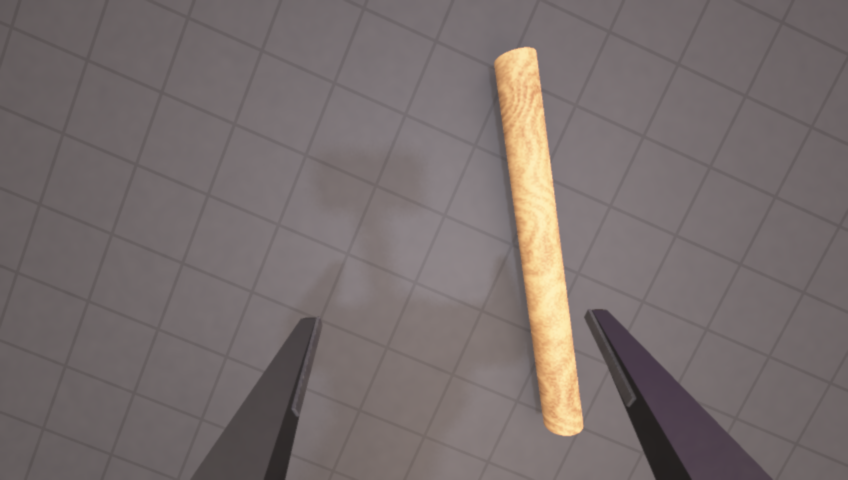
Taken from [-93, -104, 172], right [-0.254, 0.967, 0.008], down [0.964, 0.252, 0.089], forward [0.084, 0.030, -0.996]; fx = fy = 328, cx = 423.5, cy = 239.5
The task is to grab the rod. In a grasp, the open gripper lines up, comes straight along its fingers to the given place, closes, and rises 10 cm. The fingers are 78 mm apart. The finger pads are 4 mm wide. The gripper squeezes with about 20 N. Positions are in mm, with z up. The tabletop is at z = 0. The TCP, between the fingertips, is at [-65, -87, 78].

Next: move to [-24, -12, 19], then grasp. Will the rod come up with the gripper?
No

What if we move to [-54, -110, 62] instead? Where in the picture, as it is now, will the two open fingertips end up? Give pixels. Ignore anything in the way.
[261, 320] and [488, 313]

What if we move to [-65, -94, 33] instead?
[335, 281] and [516, 276]

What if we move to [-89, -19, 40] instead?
[524, 274] and [714, 269]

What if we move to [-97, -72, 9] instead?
[407, 221] and [564, 217]
